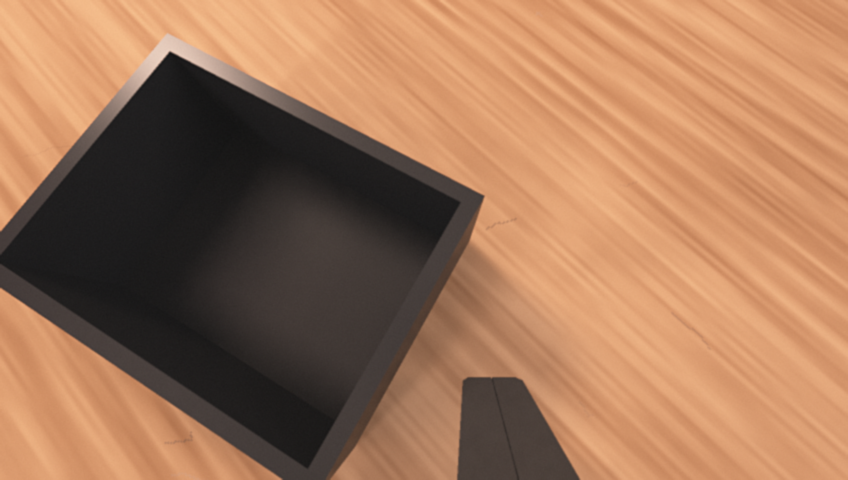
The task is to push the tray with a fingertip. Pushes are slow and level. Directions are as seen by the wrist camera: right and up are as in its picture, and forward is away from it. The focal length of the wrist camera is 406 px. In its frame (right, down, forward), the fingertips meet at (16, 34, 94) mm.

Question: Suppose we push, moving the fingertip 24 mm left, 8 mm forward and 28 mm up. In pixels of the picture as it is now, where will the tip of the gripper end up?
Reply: (391, 263)

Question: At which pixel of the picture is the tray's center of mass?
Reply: (272, 255)

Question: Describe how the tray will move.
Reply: It slides, and turns counterclockwise by about 10° (seen from above).
